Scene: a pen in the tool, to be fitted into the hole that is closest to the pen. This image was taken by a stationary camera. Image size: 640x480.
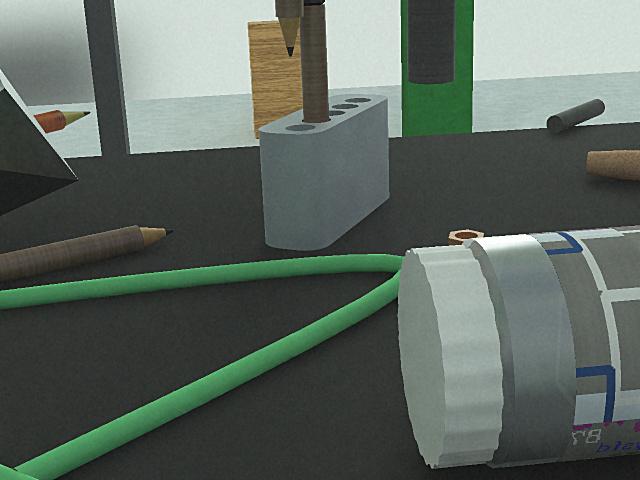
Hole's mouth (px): (300, 127)
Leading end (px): (290, 56)
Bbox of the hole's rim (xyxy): [285, 124, 315, 130]
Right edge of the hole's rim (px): (315, 127)
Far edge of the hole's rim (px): (300, 124)
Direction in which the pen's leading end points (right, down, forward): [0.01, 0.93, 0.36]
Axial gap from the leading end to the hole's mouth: 28.2 mm
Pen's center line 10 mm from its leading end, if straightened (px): (289, 29)
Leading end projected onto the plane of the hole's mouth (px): (294, 129)

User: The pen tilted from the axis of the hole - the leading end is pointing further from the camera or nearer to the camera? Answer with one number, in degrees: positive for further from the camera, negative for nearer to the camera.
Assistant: 2

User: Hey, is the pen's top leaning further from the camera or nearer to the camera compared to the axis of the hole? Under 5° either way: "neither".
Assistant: neither

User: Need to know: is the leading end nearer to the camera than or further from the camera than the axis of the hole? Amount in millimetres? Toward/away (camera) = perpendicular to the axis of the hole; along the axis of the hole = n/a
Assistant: 2.2 mm nearer
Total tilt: 3°
